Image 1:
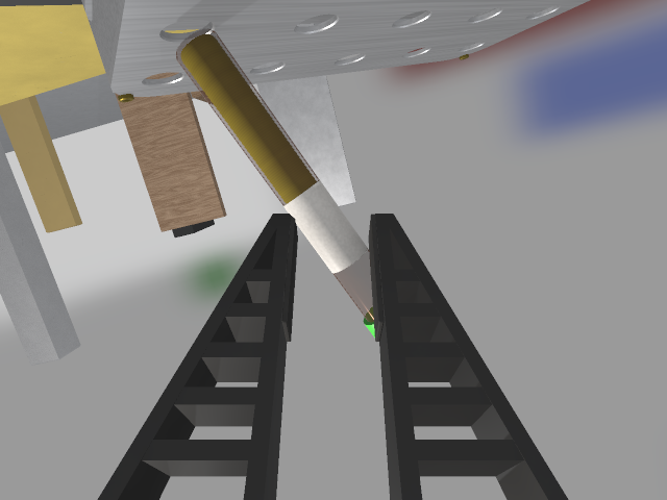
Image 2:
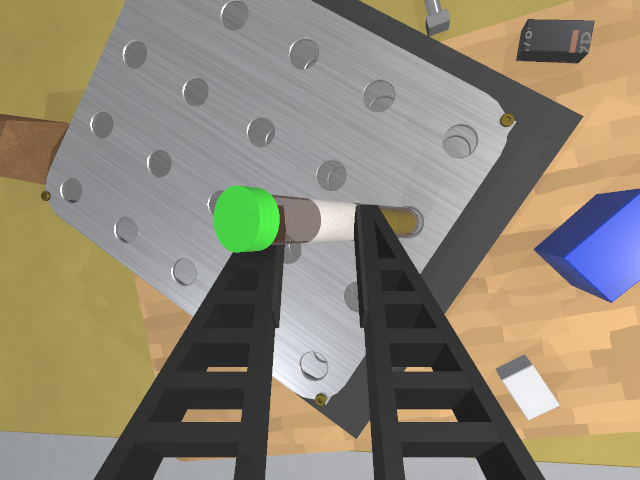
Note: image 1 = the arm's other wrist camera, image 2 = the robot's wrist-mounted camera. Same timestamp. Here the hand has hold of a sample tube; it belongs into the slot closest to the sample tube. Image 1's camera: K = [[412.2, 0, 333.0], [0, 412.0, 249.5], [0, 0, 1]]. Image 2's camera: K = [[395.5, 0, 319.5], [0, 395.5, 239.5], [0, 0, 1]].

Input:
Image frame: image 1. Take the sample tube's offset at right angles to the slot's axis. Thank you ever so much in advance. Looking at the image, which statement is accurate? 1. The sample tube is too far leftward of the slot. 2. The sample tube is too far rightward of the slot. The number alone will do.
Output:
2
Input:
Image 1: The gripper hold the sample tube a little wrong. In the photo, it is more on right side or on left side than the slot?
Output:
Right side
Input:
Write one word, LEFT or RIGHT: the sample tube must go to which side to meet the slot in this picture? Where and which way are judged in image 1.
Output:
LEFT
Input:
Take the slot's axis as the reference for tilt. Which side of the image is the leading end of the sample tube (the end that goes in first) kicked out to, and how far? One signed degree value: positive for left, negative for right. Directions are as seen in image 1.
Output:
21°
